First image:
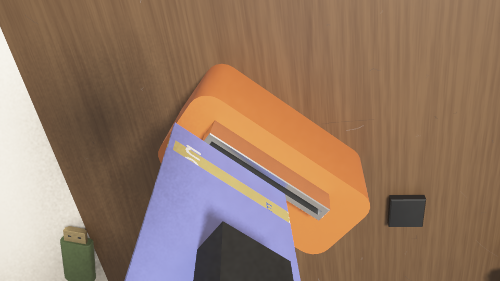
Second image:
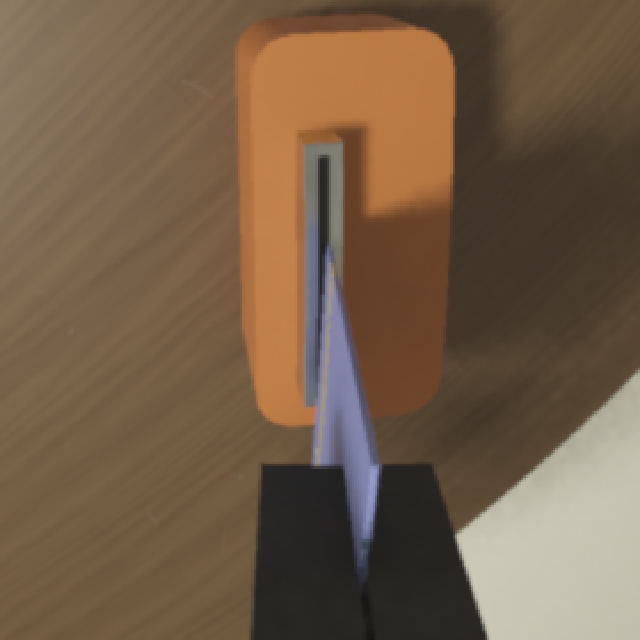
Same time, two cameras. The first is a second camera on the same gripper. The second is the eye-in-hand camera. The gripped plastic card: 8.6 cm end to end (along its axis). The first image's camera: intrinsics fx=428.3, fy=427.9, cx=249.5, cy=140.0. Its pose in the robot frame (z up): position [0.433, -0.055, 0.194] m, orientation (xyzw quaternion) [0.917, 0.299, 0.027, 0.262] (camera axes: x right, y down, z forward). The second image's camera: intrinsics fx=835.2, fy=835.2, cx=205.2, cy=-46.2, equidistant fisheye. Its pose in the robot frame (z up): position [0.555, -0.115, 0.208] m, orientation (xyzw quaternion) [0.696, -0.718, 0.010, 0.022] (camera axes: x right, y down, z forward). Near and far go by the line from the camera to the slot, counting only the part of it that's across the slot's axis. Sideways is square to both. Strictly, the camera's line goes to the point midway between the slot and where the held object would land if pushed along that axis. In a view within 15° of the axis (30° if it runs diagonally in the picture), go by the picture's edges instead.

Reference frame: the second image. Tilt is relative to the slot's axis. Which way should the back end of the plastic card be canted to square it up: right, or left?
It should be canted right.
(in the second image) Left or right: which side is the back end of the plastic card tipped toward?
Left
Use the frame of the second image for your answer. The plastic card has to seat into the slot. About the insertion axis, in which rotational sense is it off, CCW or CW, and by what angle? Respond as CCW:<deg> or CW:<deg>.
CW:3
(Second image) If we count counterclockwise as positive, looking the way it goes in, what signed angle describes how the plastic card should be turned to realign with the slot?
3°
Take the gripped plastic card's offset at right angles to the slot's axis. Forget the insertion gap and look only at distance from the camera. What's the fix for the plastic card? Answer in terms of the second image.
Move it toward the camera.
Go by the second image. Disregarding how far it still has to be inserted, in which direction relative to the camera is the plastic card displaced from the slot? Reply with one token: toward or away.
away
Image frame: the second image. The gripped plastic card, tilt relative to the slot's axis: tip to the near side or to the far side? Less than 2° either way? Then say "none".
far side
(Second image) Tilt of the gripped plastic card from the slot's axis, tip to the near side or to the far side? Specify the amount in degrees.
7° to the far side
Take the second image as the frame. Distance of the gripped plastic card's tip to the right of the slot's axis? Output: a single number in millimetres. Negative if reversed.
-6.6
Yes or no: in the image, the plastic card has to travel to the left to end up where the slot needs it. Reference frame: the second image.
No
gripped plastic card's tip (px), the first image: [231, 160]
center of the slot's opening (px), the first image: [266, 179]
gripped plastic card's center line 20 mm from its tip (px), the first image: [231, 188]
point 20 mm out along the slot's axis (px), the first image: [262, 210]
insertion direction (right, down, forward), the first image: [0.11, -0.50, 0.86]
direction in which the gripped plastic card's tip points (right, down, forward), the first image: [-0.03, -0.45, 0.89]
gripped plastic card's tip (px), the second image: [321, 363]
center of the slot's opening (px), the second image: [323, 283]
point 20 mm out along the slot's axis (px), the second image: [342, 325]
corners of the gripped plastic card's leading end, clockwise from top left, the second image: [326, 249], [330, 250], [316, 464], [311, 464]
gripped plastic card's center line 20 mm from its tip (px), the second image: [326, 406]
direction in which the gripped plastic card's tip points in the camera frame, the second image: [0.08, 0.06, 0.99]
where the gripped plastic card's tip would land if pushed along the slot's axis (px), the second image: [319, 356]
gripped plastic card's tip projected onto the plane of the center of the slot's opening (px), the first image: [233, 156]
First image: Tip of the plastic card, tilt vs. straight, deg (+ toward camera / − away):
-5°
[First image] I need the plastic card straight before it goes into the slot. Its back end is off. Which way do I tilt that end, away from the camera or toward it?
Away from the camera.
